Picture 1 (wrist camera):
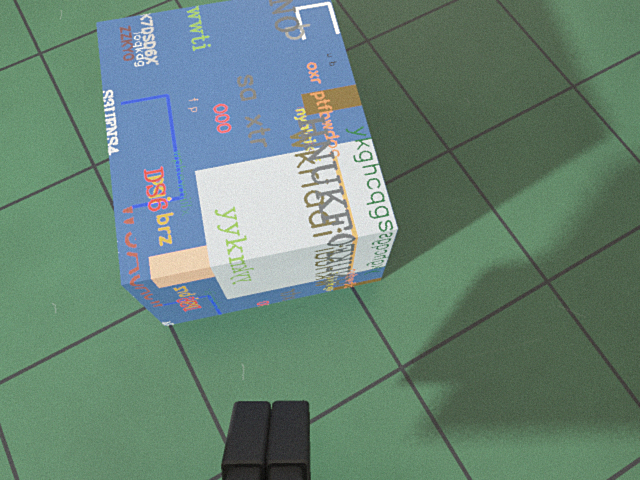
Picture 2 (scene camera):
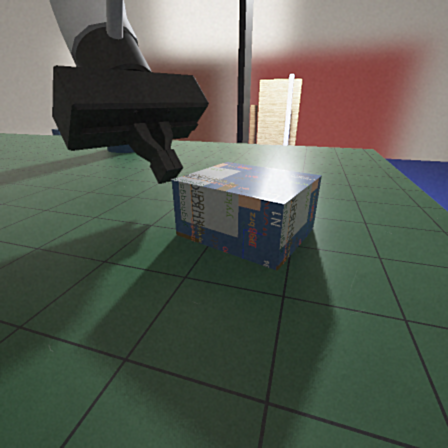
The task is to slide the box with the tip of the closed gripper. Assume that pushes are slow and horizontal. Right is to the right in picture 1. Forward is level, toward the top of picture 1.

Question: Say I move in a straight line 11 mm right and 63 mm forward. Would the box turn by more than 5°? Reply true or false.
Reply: true

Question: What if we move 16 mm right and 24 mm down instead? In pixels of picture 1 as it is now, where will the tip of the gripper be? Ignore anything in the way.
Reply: (334, 444)

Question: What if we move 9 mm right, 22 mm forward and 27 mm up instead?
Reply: (305, 330)

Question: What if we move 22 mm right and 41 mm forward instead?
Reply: (356, 285)
